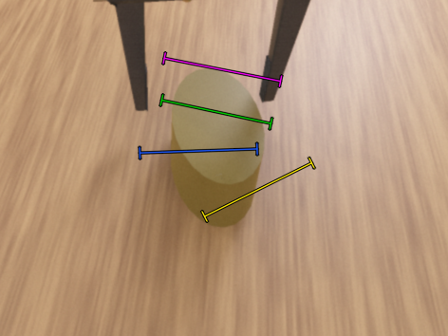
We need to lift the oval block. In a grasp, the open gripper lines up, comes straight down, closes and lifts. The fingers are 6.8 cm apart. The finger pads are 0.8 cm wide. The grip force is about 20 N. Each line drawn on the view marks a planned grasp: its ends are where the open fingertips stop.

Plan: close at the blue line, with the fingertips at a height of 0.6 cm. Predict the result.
It's held firmly, and lifts cleanly.
